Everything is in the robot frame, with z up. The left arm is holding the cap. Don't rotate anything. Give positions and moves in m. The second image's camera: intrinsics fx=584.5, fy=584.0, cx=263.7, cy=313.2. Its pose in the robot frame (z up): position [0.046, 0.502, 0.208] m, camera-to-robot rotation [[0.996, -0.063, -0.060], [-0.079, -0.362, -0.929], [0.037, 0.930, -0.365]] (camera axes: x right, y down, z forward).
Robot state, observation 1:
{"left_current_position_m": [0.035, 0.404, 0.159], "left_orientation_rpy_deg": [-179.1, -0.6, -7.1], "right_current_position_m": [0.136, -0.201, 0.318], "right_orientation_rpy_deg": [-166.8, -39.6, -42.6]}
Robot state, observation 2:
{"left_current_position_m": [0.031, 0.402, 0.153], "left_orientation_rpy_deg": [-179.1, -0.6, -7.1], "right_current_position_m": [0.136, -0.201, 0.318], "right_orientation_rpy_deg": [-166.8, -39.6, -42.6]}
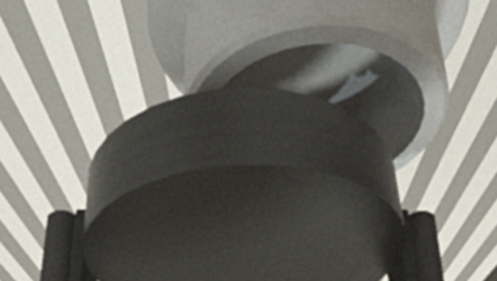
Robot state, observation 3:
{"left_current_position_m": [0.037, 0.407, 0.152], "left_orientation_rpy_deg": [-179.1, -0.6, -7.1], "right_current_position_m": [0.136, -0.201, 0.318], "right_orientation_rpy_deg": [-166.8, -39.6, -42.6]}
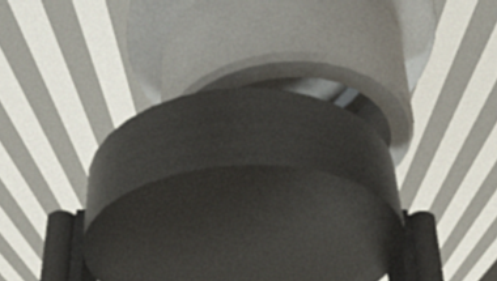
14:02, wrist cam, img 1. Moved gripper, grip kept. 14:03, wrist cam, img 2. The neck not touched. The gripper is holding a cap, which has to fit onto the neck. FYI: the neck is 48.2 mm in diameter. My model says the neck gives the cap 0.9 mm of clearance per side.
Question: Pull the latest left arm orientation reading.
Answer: [-179.1, -0.6, -7.1]

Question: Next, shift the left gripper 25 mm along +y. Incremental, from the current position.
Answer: [0.000, 0.025, 0.000]
